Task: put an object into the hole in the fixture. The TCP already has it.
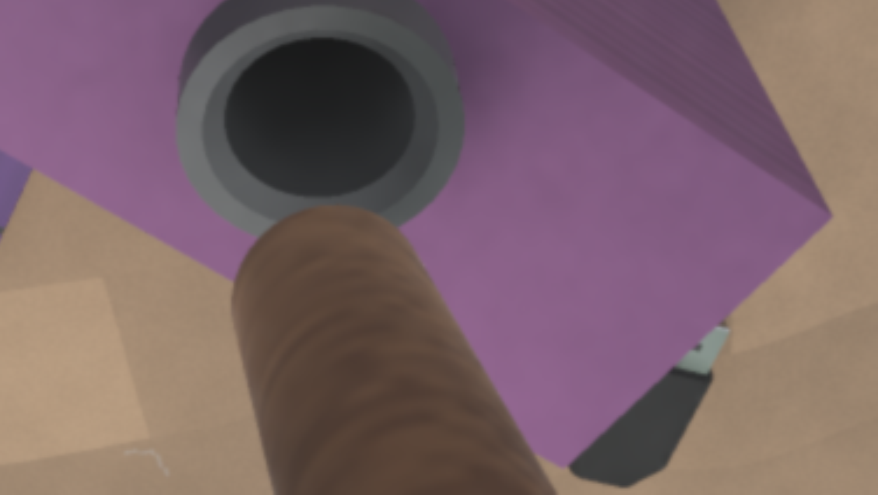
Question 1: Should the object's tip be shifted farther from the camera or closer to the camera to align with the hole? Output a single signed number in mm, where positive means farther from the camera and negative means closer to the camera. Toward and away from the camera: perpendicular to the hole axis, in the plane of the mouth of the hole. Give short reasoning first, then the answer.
Tip at (329, 300), hole at (320, 131)
Gap along the axis ≈ 14.9 mm
Pushed straight in, it lands at (322, 194)
Its miss has a component of 62.9 px farther from the camera
Scale that way ≈ 8.8 px/mm
Offset = 62.9 / 8.8 = 7.1 mm
So: -7.1

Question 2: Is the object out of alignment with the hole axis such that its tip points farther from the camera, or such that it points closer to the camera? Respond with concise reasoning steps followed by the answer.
If it were straight, the object would be seen about 41° from end-on
It's seen about 24° from end-on
Its back end leans 41 - 24 = 17° closer to the camera, so its tip points farther from the camera
So: Farther

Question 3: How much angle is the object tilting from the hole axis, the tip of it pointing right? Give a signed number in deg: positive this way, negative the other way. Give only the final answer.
-8

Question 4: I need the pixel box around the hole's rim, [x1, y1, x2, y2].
[223, 48, 417, 210]

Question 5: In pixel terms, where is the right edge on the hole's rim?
(417, 125)

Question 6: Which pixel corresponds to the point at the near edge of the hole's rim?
(315, 49)

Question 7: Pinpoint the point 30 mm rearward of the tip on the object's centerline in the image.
(400, 476)

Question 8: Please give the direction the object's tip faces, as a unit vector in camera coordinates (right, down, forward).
[-0.14, -0.12, 0.98]

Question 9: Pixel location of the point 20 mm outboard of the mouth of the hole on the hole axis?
(330, 273)
